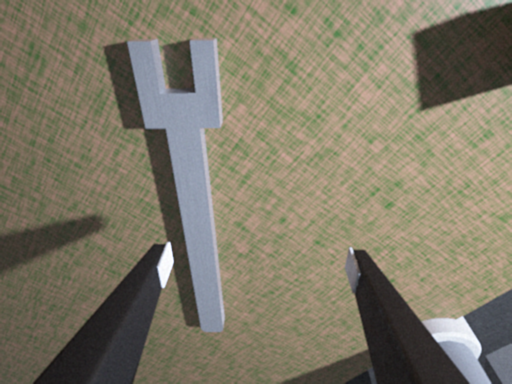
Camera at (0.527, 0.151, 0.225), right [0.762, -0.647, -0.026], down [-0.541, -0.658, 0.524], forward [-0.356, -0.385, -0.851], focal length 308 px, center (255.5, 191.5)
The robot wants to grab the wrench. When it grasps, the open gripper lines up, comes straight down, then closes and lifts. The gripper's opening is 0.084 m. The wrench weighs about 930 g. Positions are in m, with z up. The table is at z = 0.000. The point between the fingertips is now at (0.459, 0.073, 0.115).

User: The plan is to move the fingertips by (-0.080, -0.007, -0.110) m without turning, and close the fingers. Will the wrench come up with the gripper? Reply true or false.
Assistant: true
